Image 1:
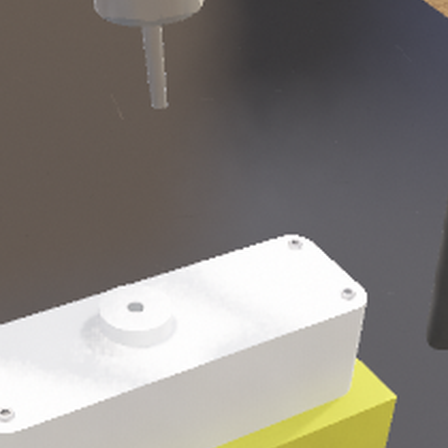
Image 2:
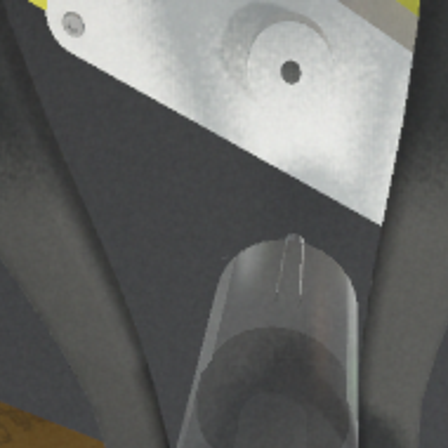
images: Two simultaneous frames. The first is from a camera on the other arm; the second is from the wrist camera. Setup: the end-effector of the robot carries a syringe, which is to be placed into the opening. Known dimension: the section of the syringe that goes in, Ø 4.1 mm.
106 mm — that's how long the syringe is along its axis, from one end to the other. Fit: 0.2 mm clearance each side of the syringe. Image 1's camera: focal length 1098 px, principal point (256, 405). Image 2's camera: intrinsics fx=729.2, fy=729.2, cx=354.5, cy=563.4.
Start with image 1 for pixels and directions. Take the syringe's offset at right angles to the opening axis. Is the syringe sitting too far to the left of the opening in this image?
No

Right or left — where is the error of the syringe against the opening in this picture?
Right

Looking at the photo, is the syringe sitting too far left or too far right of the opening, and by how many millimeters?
Too far right, 4.9 mm

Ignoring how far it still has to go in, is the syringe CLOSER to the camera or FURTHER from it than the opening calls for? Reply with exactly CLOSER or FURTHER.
CLOSER

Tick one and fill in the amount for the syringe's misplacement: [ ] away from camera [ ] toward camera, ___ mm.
Toward camera, 3.0 mm

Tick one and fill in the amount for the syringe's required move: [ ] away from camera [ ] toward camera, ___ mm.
Away from camera, 3.0 mm

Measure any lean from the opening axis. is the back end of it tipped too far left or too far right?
left
